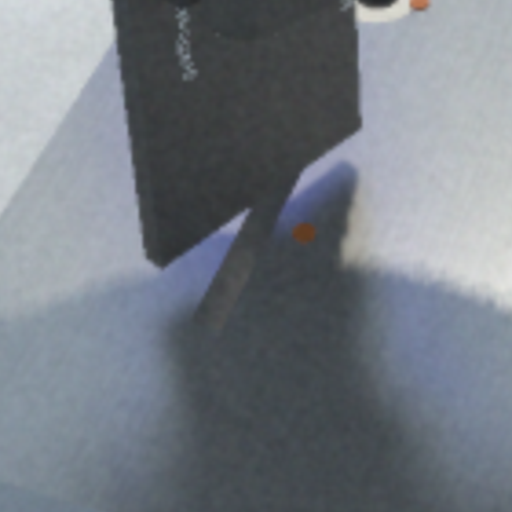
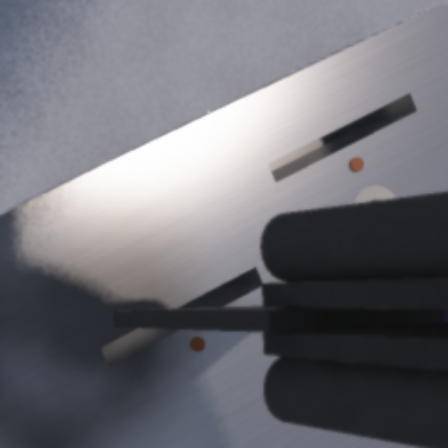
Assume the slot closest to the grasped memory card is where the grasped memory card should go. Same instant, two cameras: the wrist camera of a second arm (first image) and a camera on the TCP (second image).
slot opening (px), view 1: (258, 224)
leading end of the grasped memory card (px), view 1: (256, 193)
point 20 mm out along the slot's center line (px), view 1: (238, 49)
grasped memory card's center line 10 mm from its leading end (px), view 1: (248, 104)
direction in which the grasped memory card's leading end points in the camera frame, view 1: [0.12, 0.80, 0.59]
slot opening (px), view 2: (184, 316)
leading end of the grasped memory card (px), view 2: (198, 315)
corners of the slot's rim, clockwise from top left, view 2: (100, 348), (255, 266), (264, 285), (109, 367)
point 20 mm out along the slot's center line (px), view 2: (270, 318)
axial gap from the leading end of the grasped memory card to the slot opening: 3.5 mm
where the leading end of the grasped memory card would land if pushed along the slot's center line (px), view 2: (185, 315)
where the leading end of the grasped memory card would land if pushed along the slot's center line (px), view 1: (259, 222)
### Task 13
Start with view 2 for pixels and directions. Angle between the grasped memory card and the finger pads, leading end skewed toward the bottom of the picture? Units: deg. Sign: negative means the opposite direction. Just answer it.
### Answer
1
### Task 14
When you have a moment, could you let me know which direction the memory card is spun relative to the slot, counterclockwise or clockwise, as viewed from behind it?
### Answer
Clockwise
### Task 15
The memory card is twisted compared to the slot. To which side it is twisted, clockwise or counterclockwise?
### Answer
Clockwise
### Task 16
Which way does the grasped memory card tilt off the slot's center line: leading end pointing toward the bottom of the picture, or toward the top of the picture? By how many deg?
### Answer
1 degree down
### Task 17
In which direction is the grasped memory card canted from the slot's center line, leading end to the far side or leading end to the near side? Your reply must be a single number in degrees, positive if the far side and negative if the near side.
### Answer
-2
